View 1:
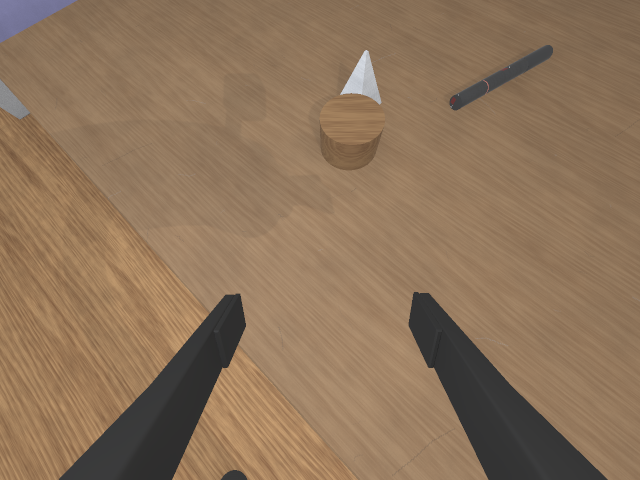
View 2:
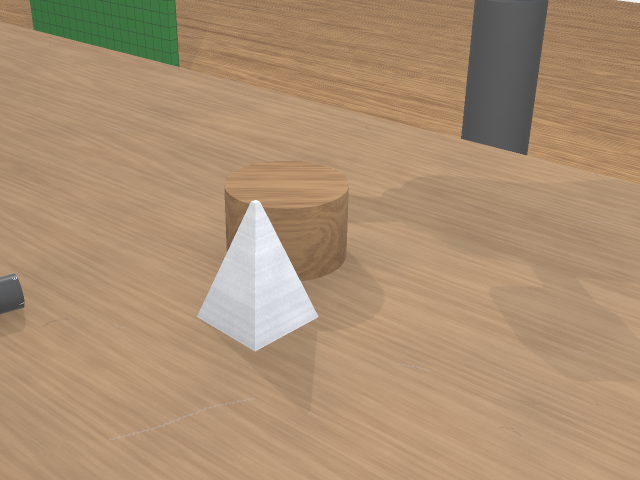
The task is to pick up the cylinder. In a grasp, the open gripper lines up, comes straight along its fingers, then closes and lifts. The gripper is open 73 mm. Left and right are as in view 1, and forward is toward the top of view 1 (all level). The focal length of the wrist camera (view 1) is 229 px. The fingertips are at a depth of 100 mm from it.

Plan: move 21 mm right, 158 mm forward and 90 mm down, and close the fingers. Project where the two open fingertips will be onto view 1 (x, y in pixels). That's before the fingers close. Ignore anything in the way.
(310, 148) and (382, 147)

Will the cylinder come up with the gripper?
Yes

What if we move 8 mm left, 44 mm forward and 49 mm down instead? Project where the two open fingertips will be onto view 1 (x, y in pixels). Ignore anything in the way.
(262, 245) and (366, 244)

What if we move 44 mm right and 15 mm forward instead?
(341, 275) and (504, 273)

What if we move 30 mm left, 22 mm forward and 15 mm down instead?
(203, 267) and (339, 266)

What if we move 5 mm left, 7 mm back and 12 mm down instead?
(240, 325) and (392, 325)
